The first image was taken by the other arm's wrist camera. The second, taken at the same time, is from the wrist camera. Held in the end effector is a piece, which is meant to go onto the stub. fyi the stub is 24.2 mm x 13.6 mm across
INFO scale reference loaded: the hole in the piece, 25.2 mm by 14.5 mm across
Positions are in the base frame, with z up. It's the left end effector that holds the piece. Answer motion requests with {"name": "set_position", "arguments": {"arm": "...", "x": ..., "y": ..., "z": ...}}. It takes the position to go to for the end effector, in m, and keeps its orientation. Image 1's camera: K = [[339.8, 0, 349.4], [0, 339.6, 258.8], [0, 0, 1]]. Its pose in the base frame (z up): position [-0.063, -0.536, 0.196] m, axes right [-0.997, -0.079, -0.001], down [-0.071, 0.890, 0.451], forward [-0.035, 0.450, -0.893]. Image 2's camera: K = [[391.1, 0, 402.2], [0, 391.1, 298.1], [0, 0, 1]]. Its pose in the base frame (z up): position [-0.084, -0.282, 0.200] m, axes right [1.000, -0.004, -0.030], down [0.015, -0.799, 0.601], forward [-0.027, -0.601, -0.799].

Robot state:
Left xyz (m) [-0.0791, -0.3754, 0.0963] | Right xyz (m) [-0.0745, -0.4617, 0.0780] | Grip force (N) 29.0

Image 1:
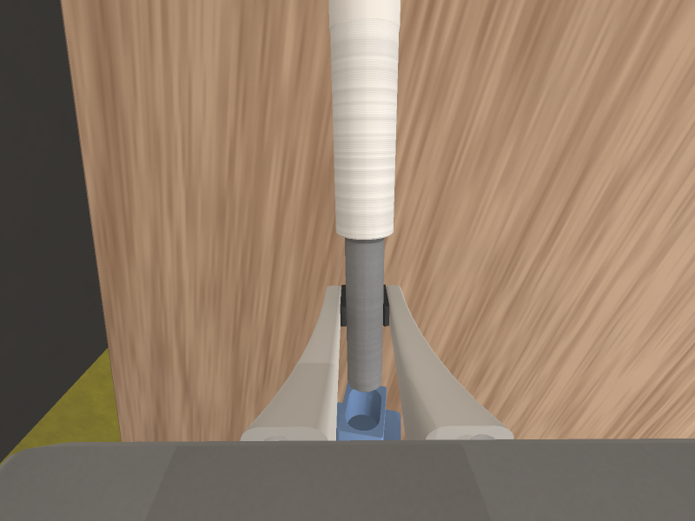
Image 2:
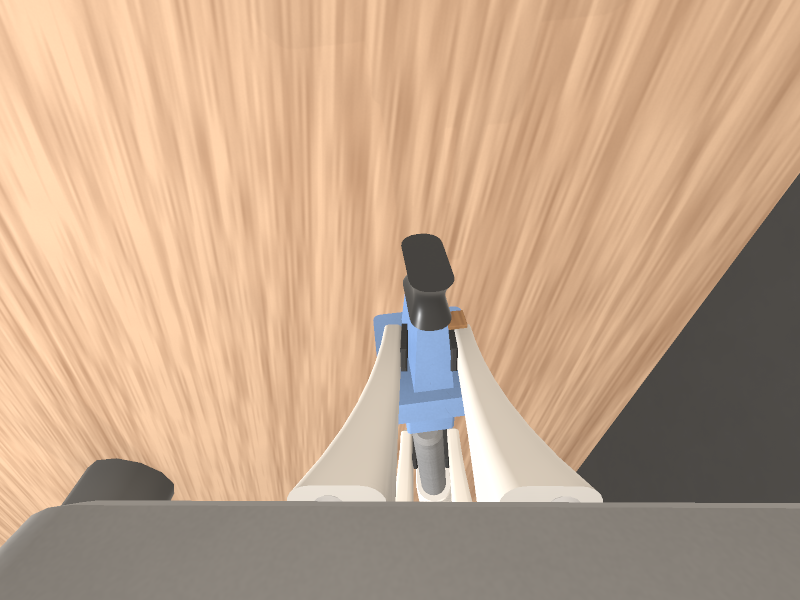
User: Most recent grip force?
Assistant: 29.0 N
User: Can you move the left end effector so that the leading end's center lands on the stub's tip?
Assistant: {"name": "set_position", "arguments": {"arm": "left", "x": -0.0778, "y": -0.3912, "z": 0.0939}}
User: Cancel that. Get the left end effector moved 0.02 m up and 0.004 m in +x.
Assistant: {"name": "set_position", "arguments": {"arm": "left", "x": -0.0751, "y": -0.3754, "z": 0.1163}}
